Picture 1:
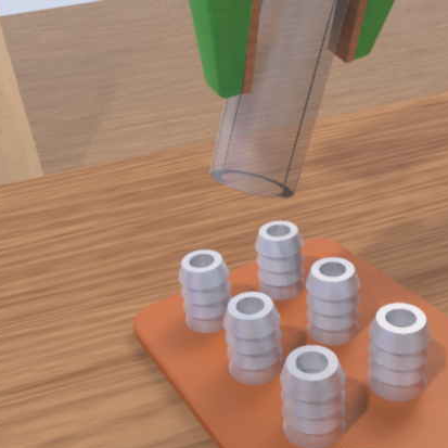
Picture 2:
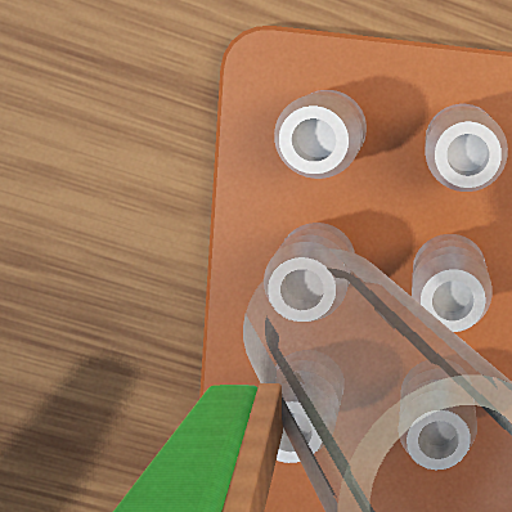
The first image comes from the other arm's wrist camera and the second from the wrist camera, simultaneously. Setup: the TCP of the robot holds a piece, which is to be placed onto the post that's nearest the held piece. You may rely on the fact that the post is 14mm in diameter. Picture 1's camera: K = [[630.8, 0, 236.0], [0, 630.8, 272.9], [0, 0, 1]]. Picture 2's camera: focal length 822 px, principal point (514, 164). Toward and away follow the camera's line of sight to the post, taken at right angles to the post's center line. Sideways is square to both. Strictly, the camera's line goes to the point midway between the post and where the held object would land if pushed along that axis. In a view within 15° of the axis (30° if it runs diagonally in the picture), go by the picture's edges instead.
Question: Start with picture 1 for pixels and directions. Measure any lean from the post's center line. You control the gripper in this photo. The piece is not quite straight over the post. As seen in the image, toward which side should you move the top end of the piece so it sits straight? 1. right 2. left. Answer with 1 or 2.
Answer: 2

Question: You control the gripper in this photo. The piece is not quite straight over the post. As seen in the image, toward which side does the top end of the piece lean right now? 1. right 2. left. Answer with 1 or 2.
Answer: 1

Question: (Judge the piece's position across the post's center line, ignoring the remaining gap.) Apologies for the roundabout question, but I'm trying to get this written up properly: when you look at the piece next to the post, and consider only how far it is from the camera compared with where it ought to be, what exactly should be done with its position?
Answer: Move it closer to the camera

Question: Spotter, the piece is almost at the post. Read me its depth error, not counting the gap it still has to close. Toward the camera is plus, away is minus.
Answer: -7.3 mm

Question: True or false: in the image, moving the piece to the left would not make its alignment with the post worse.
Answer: True

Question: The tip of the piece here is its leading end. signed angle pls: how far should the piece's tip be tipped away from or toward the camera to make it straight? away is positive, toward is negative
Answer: +11°
